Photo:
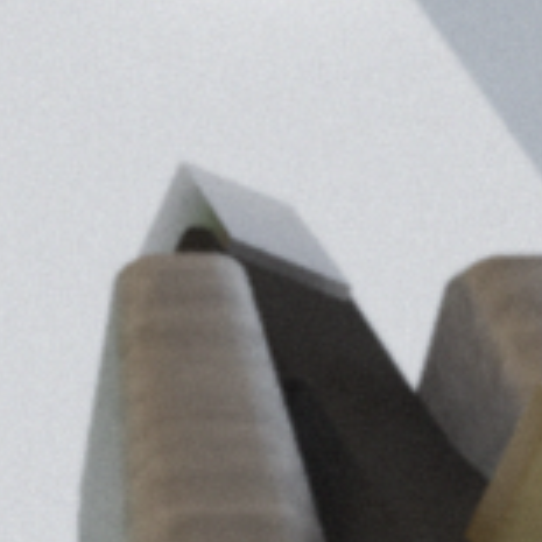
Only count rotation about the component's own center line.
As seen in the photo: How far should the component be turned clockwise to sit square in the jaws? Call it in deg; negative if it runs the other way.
-23
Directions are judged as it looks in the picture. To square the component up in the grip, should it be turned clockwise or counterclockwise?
counterclockwise
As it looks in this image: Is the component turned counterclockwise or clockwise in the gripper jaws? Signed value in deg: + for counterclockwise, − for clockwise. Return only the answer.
-23
